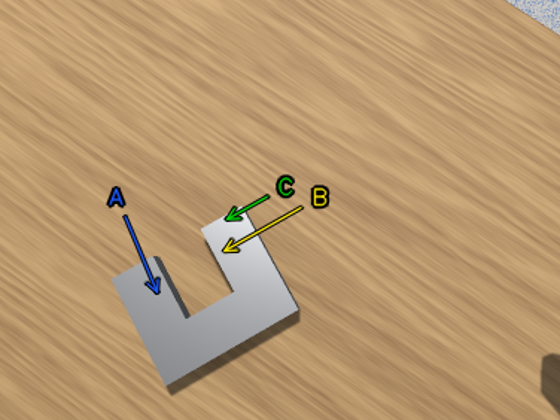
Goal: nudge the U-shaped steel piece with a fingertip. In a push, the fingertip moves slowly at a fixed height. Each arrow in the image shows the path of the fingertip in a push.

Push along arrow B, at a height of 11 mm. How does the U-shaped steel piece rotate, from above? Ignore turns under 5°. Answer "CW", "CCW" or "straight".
CCW

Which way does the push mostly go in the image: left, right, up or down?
left
